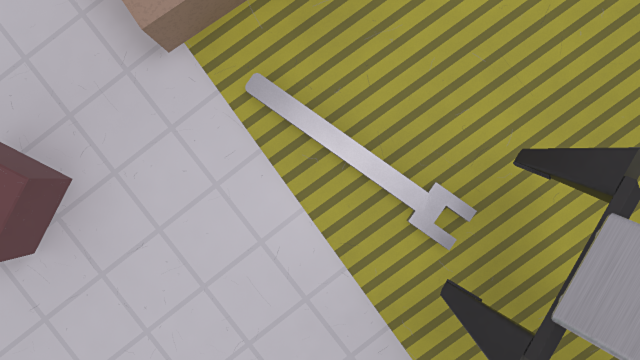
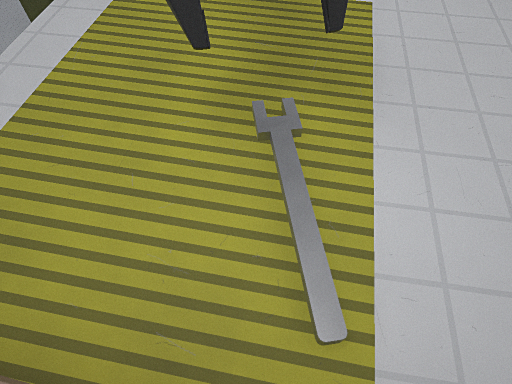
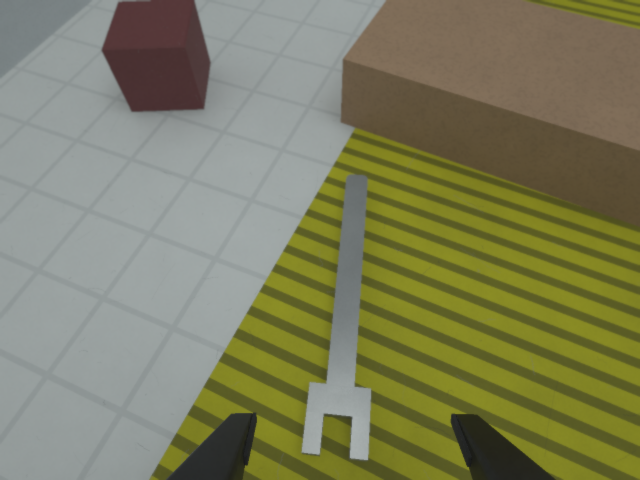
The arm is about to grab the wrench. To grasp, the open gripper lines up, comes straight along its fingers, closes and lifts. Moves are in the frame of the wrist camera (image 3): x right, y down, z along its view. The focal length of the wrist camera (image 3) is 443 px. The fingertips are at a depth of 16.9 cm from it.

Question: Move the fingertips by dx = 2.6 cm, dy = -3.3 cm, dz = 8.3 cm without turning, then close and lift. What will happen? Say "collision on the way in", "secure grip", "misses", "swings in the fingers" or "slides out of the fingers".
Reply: secure grip

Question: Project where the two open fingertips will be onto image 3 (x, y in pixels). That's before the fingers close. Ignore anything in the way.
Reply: [323, 300] and [453, 300]

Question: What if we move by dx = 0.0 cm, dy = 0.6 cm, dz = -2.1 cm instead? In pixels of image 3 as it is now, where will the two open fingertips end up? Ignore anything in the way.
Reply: [247, 458] and [469, 460]

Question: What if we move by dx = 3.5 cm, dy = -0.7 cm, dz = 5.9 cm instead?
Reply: [340, 357] and [484, 357]

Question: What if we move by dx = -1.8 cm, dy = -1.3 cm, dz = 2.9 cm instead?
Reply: [225, 361] and [390, 361]
